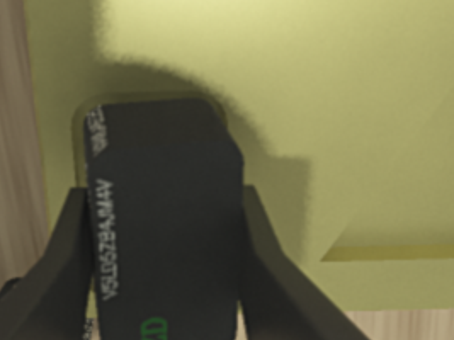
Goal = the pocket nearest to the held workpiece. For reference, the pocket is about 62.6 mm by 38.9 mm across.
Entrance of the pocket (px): (152, 203)
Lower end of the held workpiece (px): (152, 204)
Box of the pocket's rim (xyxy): [71, 90, 228, 302]
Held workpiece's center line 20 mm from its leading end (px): (166, 253)
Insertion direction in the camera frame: [0.00, -0.38, 0.93]
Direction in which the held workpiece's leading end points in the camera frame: [-0.15, -0.38, 0.91]
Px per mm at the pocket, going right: 3.8
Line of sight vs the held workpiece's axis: 33 degrees
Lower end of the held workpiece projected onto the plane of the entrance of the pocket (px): (152, 186)
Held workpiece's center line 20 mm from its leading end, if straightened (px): (152, 253)
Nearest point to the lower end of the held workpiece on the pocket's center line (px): (152, 223)
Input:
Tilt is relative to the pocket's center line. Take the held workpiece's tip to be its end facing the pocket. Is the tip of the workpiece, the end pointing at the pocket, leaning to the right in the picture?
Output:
No
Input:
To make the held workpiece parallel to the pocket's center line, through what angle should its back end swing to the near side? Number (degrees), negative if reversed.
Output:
0
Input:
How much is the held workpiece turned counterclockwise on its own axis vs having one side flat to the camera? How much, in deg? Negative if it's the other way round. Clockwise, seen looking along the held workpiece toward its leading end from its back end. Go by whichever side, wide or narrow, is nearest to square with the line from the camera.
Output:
-13
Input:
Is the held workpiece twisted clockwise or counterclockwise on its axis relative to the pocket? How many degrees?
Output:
Clockwise, 1 degree
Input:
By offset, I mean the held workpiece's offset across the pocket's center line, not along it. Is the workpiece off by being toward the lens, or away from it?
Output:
Toward the lens, 5.3 mm.
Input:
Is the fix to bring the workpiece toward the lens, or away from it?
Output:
Away from the lens, 5.3 mm.
